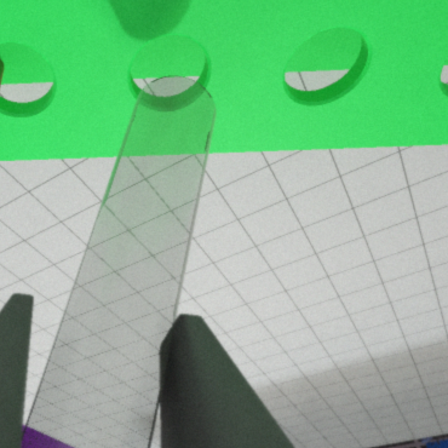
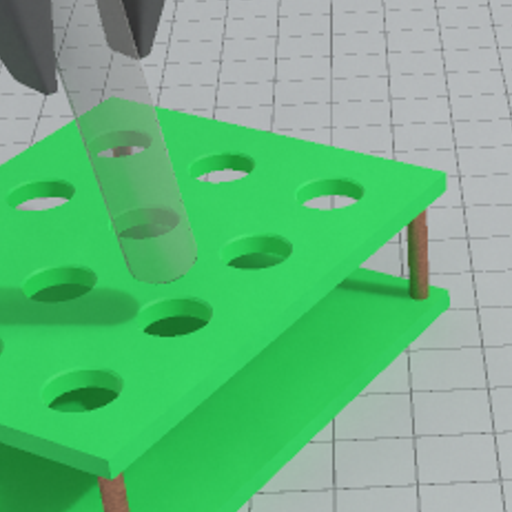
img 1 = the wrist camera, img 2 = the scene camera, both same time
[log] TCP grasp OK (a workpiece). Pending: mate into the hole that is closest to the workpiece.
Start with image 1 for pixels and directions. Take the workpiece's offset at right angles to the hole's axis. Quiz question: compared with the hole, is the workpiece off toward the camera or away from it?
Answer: Toward it
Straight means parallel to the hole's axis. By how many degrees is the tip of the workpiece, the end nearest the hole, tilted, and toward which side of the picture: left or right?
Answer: 14° to the right
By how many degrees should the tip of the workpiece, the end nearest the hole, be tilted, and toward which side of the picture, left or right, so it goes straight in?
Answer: 14° to the left
